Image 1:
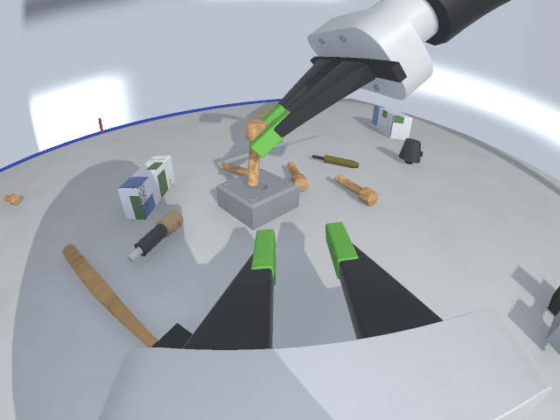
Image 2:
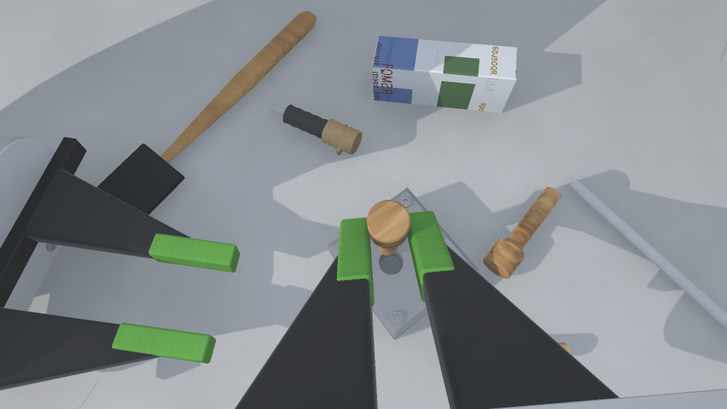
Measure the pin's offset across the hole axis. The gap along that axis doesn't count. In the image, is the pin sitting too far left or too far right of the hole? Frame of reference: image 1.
Left

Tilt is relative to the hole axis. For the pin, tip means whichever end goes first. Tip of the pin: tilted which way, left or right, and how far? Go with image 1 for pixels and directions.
5° to the left

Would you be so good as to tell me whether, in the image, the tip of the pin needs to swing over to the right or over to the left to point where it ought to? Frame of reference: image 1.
It needs to swing 5° over to the right.

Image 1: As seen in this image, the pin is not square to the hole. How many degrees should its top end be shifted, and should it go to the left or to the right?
5 degrees, to the left

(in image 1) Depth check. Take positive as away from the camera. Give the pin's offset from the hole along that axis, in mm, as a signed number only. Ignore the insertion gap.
-1.4

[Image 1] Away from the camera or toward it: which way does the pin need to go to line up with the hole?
away
